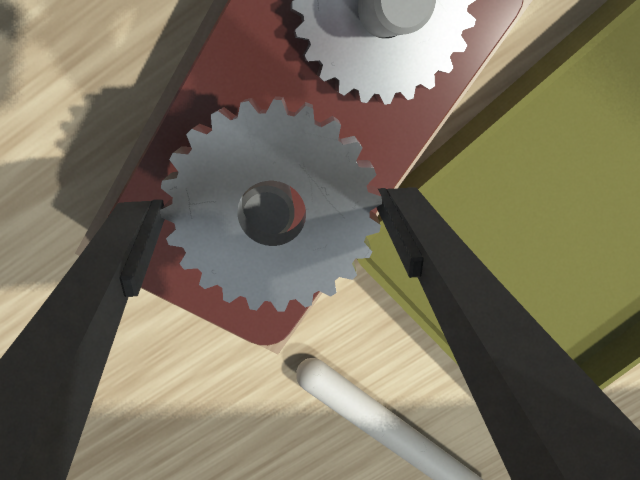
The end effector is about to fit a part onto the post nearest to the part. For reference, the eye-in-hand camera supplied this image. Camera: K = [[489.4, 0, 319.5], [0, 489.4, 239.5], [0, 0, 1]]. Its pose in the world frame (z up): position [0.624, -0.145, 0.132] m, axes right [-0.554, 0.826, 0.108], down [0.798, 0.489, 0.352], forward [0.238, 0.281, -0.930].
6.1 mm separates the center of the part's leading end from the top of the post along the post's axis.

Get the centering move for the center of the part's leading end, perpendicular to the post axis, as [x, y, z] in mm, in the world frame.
[4.6, 1.0, 0.0]
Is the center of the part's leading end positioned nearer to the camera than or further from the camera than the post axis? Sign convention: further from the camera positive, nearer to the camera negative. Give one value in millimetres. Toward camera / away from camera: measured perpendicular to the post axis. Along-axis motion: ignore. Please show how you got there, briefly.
Leading end at (274, 203), post at (266, 214)
Gap along the axis ≈ 6.1 mm
Pushed straight on, it lands at (273, 196)
Its miss has a component of 18.0 px nearer to the camera
Scale that way ≈ 4.11 px/mm
Offset = 18.0 / 4.11 = 4.4 mm
So: -4.4
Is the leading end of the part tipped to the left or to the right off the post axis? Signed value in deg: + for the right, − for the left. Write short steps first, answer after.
Leading end at (274, 203)
10 mm back along its center line: (270, 218)
If it were straight, that would be at (275, 217)
The difference has a component of 4.1 px to the left
At about 4.98 px/mm, that's 4.1 / 4.98 = 0.8 mm
Its back end leans asin(0.8 / 10) = 5° that way, so its leading end points to the right
So: 5
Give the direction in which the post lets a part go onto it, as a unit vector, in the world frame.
[0.00, 0.00, -1.00]
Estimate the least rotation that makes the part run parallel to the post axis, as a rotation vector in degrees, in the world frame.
[-4, -3, 0]
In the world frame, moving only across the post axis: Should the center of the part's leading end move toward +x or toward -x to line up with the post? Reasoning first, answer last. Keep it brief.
Move to the right ≈ -1.8 mm, along [-0.56, 0.83, 0.00]
Move further from the camera ≈ 4.4 mm, along [0.83, 0.56, 0.00]
x: -1.8 × -0.56 + 4.4 × 0.83 = 4.7 mm
So: +x
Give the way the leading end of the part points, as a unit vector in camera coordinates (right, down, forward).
[-0.02, -0.36, 0.93]
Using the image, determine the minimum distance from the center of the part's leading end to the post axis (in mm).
4.7 mm
